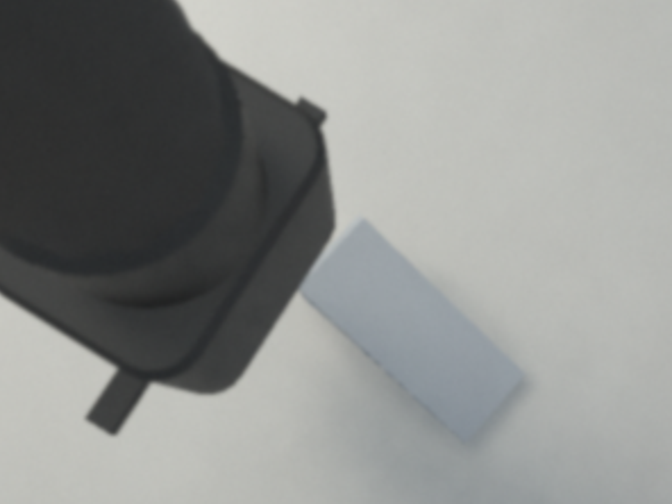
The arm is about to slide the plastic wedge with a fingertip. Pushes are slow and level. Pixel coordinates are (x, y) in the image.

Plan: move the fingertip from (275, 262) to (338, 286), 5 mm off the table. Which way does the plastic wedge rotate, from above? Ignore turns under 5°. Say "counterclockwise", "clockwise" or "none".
none
